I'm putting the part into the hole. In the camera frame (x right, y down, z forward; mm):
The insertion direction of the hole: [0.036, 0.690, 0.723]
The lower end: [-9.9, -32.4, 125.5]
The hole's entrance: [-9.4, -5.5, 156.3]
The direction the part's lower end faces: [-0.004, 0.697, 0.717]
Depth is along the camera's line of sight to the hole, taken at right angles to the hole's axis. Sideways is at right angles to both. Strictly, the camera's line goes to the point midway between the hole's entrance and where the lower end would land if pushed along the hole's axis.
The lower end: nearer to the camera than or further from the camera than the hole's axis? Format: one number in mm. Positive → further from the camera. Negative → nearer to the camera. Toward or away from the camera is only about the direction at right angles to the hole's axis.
-2
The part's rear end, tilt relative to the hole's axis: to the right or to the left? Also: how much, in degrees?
right, 2 degrees
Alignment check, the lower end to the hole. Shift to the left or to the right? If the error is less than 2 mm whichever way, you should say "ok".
ok
